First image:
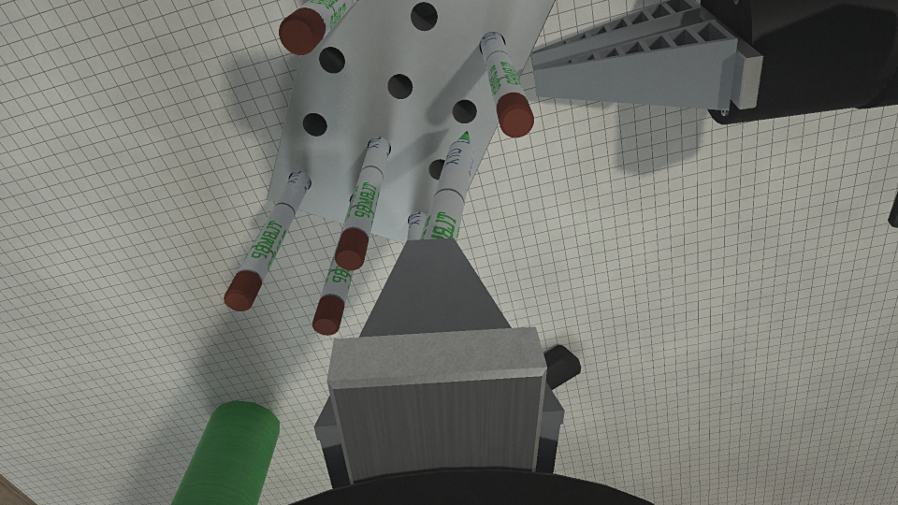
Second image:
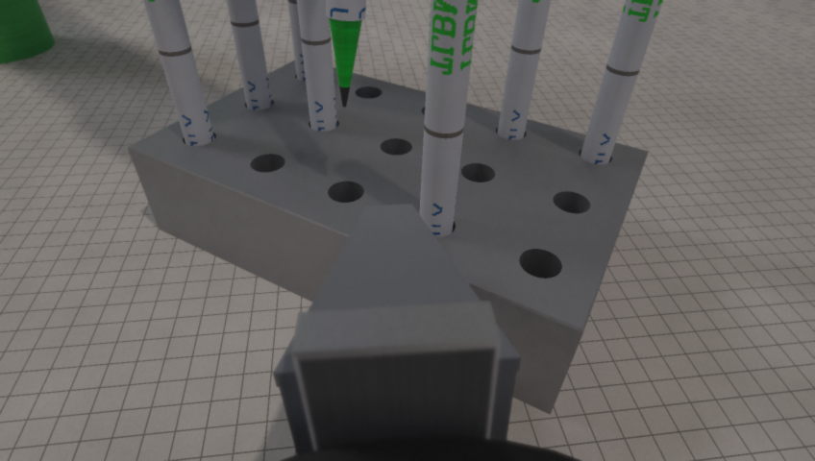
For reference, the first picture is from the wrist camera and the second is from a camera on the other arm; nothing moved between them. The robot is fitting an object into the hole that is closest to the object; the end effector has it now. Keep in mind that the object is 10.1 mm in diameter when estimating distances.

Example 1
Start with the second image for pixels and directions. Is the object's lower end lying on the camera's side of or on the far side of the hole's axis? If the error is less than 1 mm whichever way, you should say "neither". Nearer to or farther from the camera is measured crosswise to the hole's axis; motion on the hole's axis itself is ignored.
neither
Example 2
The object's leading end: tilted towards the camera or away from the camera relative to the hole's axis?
Towards
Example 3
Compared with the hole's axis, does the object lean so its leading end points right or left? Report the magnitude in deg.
Left, 4°
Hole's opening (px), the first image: (464, 111)
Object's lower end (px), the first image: (466, 132)
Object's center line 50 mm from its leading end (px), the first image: (454, 178)
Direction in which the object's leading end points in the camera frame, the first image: [0.11, -0.51, 0.85]
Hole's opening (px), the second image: (346, 191)
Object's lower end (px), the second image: (344, 106)
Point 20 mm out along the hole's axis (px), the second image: (342, 136)
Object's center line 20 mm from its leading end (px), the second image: (345, 32)
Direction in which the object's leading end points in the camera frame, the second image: [-0.08, 0.82, 0.56]
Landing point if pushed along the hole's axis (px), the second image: (349, 192)
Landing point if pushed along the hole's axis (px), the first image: (464, 109)
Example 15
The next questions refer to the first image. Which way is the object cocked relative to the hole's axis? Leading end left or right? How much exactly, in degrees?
Right, 6°
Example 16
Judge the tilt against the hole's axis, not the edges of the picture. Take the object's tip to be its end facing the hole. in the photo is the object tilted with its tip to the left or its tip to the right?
right
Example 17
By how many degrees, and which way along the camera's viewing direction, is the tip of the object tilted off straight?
3° away from the camera
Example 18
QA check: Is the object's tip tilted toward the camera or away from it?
The tip is tilted 3° away from the camera.
